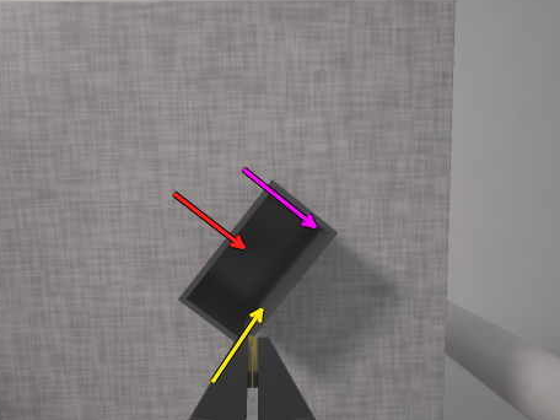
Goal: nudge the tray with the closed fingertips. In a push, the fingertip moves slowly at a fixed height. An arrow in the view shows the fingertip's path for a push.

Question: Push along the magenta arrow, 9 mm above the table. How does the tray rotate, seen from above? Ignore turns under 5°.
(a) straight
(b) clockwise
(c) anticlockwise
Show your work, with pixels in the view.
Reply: The push goes from [244, 170] to [314, 225].
In the view, it goes mostly right.
The center of mass is at [257, 258].
The push's line passes above the center of mass.
Pushing right, above the center of mass, turns it clockwise.
Answer: b
